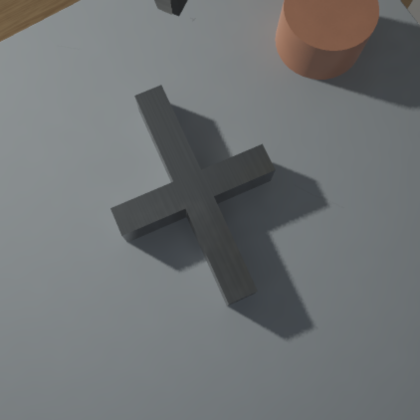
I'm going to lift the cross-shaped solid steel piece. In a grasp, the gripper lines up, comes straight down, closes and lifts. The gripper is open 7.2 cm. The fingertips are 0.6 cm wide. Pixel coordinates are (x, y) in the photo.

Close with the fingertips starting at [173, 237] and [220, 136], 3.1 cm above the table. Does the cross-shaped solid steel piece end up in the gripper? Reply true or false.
false
